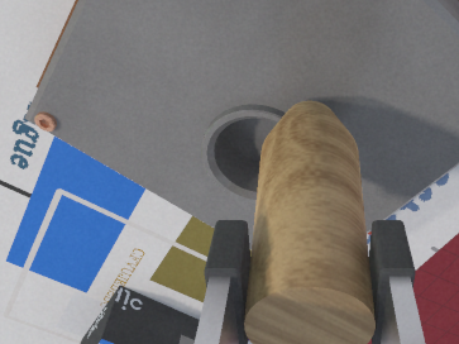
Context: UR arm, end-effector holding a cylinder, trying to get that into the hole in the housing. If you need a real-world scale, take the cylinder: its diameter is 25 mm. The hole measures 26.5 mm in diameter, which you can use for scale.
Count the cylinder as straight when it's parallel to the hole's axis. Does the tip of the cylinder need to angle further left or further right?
Further right
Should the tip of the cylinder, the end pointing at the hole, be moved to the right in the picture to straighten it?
Yes
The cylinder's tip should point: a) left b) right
b
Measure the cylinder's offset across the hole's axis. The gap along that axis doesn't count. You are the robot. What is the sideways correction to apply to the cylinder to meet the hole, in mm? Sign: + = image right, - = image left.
-12.9 mm
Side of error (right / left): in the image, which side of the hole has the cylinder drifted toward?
Right
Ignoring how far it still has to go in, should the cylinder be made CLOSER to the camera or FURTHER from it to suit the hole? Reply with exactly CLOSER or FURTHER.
FURTHER
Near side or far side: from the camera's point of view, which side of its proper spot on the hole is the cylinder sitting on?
Near side
